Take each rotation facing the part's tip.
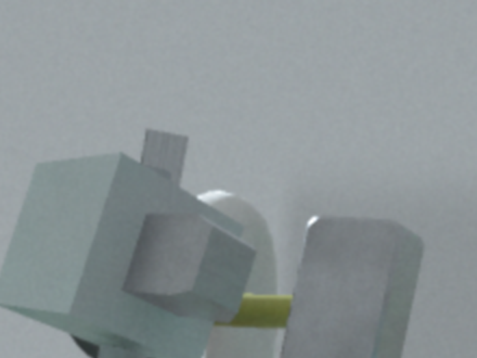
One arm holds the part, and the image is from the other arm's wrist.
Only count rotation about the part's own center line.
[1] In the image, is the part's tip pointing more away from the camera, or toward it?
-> toward

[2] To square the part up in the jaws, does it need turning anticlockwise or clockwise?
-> anticlockwise
